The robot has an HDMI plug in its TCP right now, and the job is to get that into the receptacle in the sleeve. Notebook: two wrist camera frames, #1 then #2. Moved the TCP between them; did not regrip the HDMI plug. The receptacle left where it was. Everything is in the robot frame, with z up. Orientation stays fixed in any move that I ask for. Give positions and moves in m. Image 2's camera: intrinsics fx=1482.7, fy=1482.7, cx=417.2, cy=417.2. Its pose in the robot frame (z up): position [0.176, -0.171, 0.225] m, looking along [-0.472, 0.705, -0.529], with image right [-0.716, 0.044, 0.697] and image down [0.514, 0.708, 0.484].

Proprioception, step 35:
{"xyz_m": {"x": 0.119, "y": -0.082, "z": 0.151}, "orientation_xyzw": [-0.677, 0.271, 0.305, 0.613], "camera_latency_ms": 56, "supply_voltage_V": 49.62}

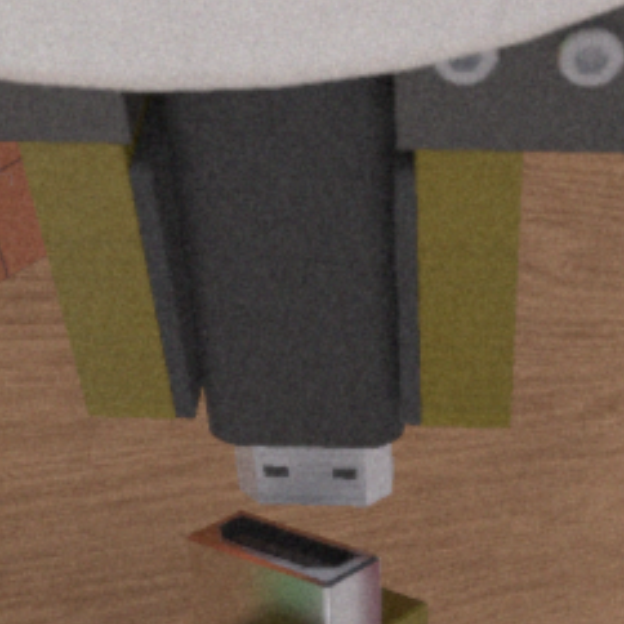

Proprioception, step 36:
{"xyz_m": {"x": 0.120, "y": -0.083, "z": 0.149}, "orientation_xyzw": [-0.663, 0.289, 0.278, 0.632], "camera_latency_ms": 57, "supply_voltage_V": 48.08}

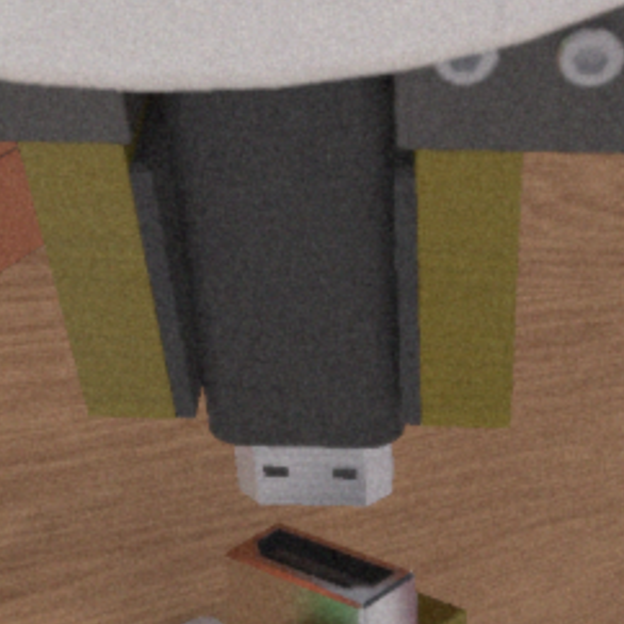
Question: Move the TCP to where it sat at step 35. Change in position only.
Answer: {"x": -0.001, "y": 0.001, "z": 0.002}
